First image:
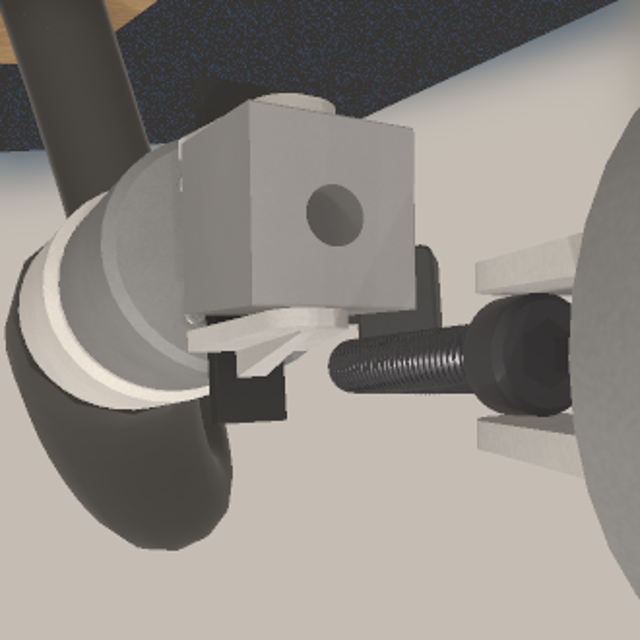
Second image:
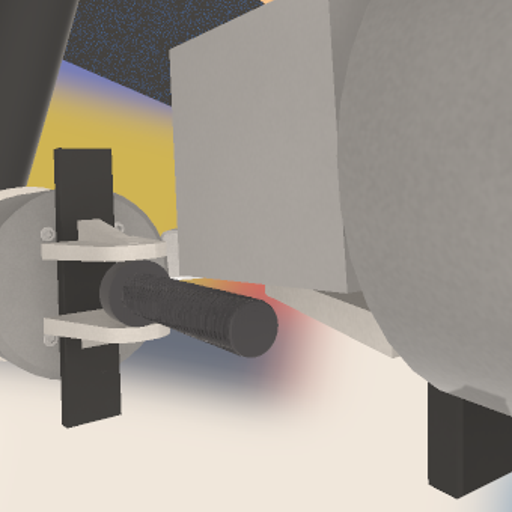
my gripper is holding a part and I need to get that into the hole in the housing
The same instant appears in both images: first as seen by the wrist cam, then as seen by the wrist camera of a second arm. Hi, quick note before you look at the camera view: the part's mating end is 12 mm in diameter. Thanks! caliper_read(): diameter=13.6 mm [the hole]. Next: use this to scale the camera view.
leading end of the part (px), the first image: (352, 366)
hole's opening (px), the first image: (335, 215)
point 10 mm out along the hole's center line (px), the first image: (356, 209)
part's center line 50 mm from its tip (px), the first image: (471, 358)
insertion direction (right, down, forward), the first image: [-0.61, -0.01, 0.79]
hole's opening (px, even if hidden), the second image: (262, 165)
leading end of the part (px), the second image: (255, 328)
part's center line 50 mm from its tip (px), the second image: (159, 299)
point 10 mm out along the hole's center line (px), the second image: (236, 169)
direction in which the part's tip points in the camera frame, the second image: [0.56, -0.06, -0.82]
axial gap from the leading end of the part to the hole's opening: 3.0 mm
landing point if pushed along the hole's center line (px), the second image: (263, 330)
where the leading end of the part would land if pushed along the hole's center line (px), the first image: (346, 366)

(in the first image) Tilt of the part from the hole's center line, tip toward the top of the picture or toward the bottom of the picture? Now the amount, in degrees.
down, 2°

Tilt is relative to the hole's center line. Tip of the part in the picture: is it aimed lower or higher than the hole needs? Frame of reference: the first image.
lower

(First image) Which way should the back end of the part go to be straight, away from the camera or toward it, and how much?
Away from the camera, 3 degrees.

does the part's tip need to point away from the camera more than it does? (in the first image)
no
